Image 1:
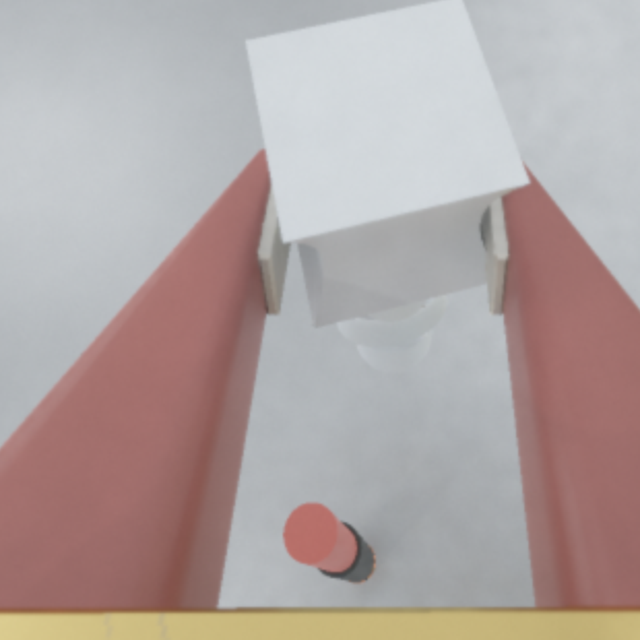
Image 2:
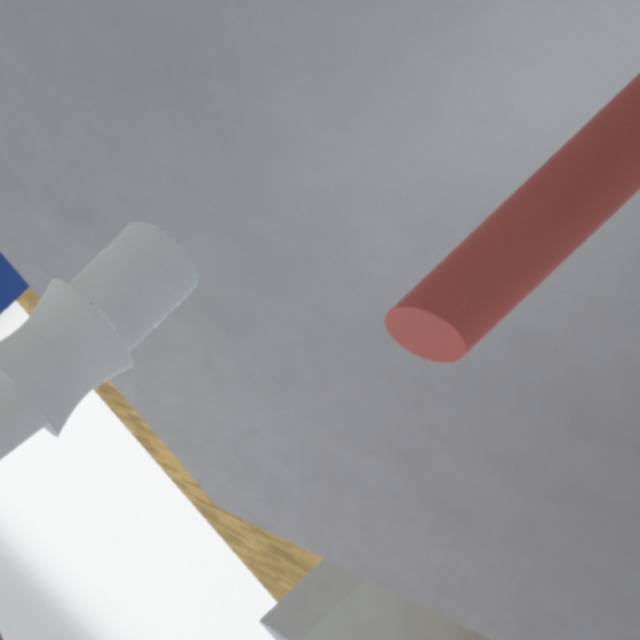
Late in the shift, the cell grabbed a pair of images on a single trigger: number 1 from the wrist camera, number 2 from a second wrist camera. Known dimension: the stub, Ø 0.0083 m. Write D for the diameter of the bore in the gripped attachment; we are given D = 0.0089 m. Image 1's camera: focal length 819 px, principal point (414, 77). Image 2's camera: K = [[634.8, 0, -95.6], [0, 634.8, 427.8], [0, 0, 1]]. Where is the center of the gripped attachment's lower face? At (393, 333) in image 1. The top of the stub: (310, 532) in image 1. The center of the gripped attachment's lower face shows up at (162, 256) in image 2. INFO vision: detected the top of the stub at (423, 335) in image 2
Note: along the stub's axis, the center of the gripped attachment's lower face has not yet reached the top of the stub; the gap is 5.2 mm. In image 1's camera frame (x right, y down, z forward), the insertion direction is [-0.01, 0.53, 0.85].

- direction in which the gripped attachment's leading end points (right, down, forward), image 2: [0.72, -0.70, -0.02]
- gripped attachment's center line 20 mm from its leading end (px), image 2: (58, 356)
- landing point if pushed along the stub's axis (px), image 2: (189, 229)
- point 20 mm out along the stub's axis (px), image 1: (295, 523)
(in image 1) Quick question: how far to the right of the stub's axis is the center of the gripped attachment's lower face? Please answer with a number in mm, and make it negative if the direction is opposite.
+12
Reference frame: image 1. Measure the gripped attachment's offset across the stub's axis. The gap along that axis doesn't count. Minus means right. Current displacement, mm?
-12 mm
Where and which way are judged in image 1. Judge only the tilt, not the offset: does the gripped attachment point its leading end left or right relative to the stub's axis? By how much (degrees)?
0°
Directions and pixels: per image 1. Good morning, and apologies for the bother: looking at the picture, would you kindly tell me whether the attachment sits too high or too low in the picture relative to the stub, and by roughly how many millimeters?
Too high, by 28 mm
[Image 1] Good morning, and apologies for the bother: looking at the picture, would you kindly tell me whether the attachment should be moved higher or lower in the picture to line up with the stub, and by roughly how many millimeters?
Lower, by 28 mm
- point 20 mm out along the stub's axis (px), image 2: (287, 464)
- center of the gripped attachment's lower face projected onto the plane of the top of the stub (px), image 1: (393, 342)
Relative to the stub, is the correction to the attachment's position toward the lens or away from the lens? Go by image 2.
Toward the lens
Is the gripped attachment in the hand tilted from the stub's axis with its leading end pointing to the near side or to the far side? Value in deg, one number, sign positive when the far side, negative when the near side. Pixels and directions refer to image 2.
0
